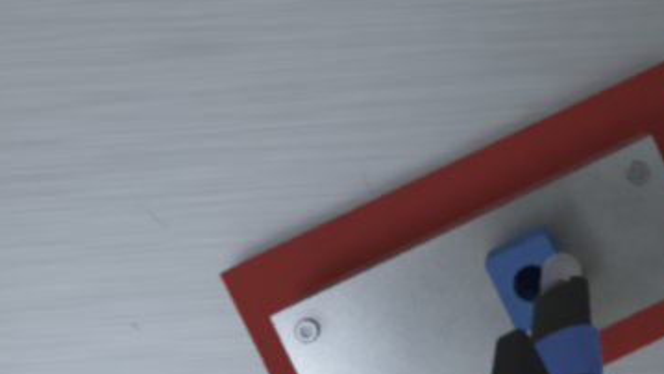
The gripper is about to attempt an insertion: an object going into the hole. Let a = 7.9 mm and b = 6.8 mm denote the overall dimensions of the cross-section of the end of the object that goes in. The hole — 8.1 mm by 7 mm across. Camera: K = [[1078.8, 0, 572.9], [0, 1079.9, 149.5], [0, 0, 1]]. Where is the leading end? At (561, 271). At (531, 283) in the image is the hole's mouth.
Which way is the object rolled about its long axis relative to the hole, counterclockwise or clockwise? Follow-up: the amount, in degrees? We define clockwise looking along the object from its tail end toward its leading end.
Counterclockwise, 1.6°
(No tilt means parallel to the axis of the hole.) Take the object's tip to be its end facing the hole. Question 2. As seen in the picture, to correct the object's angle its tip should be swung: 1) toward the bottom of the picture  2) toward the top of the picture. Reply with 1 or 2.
1
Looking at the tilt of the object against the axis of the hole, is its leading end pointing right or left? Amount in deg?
Right, 1.2°
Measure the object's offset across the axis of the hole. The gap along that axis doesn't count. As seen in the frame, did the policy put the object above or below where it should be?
Above
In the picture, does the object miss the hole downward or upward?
It misses upward in the picture.
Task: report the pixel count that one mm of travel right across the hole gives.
5.4
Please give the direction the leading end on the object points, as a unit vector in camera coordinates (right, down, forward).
[-0.01, -0.17, 0.99]
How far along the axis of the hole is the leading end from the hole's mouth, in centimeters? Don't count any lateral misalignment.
Unclear from nearly end-on: probably 0.00 to 1.60 cm. A look from the side would settle it.
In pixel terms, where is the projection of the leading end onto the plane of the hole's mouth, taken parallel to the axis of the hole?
(560, 261)
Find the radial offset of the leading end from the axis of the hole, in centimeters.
0.67 cm
